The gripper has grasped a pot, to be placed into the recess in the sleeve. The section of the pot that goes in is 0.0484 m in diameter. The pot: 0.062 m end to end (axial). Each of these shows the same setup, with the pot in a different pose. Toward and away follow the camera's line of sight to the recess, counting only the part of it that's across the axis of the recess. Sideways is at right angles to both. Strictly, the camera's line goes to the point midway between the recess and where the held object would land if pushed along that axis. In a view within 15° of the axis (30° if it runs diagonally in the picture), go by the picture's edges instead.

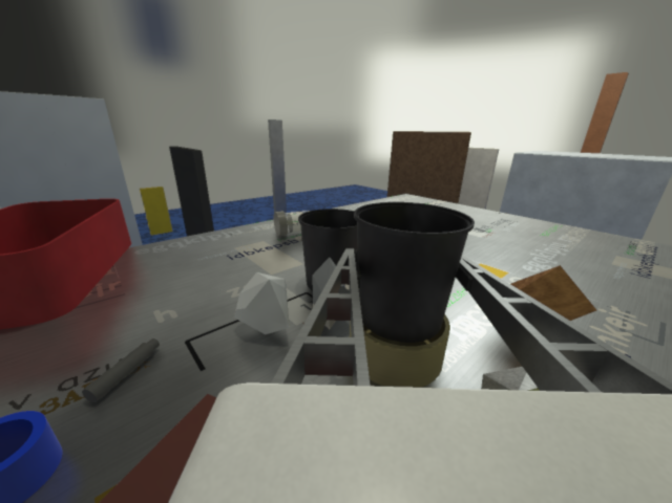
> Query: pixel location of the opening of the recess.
(399, 315)
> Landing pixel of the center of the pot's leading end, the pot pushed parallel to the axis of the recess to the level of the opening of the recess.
(399, 315)
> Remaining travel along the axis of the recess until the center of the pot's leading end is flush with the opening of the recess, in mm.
0.1 mm

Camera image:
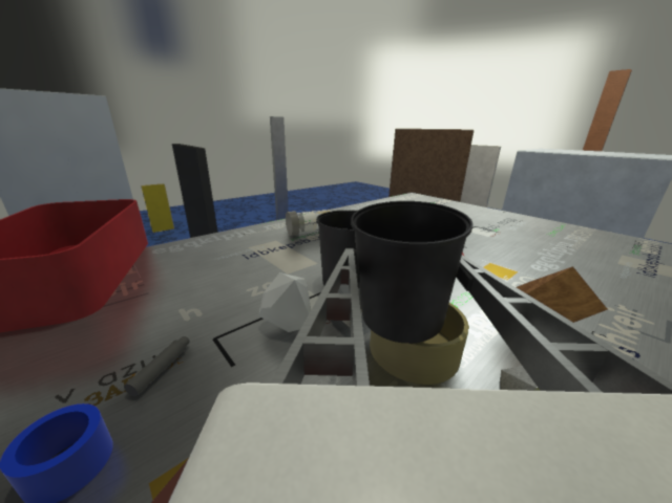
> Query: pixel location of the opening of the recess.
(419, 314)
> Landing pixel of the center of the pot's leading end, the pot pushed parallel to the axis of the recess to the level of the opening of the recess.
(401, 318)
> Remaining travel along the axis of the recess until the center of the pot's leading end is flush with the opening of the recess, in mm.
3.2 mm

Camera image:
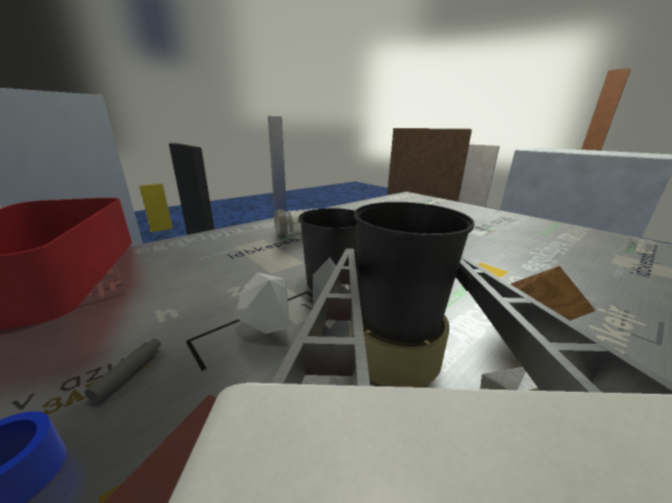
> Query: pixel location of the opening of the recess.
(398, 316)
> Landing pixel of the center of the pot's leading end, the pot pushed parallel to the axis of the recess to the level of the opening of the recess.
(398, 316)
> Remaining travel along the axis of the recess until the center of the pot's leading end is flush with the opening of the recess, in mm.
0.7 mm

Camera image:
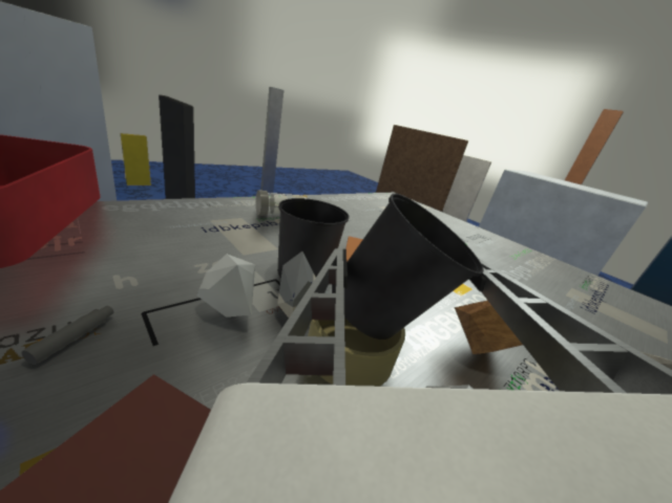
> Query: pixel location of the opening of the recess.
(359, 319)
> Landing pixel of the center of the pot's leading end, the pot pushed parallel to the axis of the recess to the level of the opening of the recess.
(361, 317)
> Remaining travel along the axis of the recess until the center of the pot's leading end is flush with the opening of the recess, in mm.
9.6 mm

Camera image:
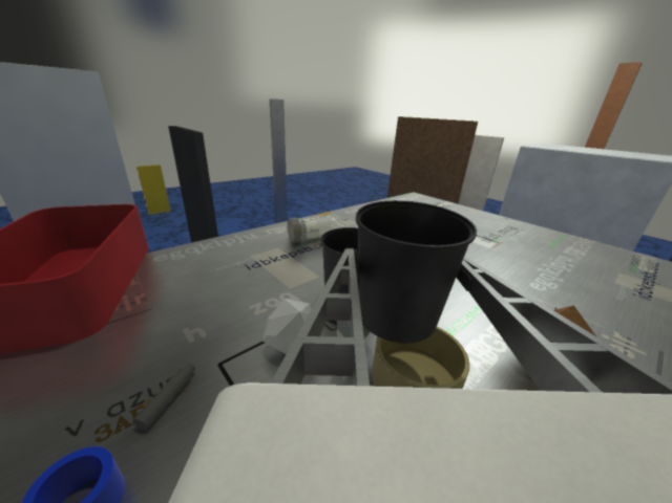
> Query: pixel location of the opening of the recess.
(421, 349)
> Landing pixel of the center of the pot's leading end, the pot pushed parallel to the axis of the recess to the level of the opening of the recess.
(390, 343)
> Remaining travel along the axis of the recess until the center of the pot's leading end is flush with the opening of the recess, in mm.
25.0 mm

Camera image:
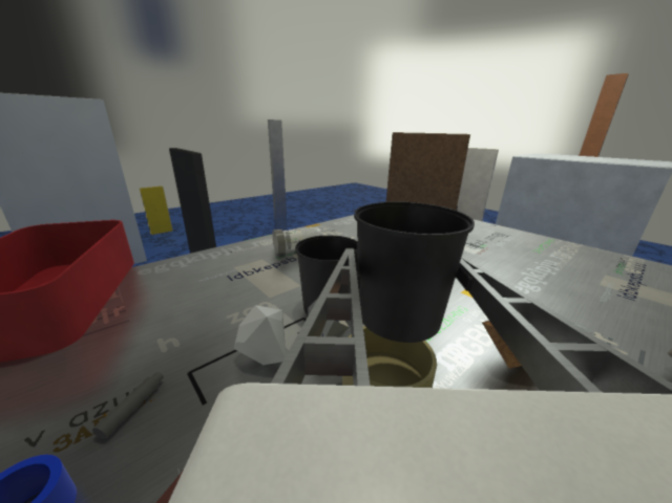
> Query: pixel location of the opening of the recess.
(389, 351)
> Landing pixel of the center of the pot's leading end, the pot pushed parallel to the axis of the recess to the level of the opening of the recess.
(394, 350)
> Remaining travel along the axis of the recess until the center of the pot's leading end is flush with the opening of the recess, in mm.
27.4 mm

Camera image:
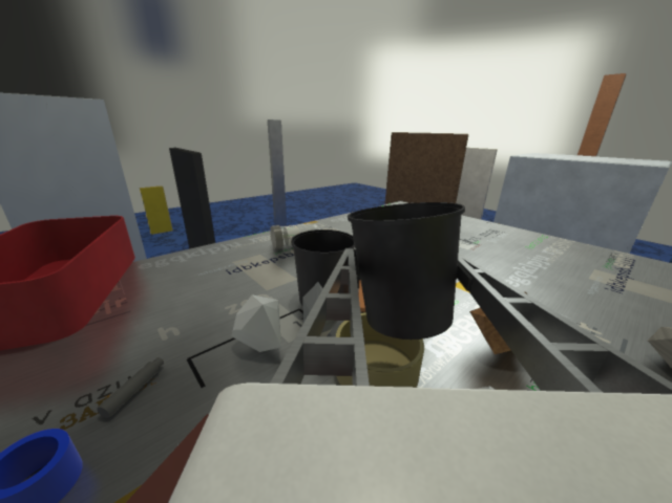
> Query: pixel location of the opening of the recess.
(379, 337)
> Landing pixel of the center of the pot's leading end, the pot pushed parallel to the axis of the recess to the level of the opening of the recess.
(403, 353)
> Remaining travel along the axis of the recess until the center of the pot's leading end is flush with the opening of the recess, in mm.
27.7 mm
